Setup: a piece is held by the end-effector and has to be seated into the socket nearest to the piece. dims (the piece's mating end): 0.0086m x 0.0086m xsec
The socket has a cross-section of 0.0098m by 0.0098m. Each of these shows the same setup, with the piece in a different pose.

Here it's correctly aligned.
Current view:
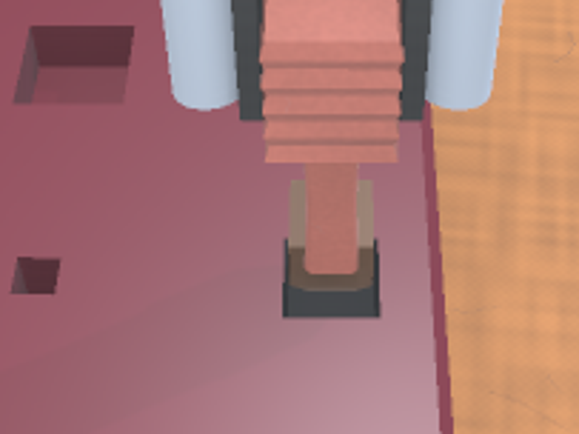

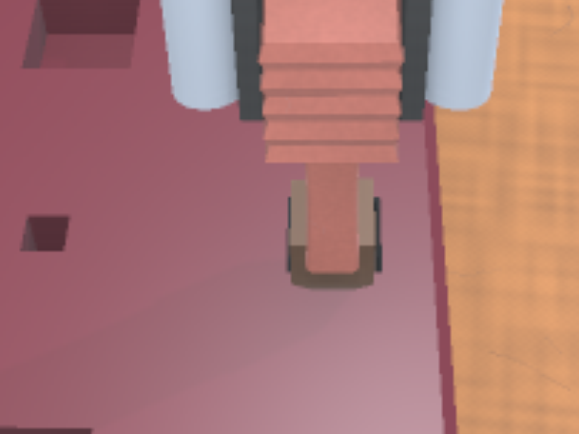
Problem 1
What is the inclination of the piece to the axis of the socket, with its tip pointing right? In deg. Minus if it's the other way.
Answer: 0
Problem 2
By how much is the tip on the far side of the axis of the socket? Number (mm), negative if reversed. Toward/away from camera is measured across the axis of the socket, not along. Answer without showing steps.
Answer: -5.3
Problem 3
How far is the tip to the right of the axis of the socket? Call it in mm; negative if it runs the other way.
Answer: -0.1
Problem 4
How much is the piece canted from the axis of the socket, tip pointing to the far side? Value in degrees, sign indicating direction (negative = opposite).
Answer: 0
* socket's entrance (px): (334, 233)
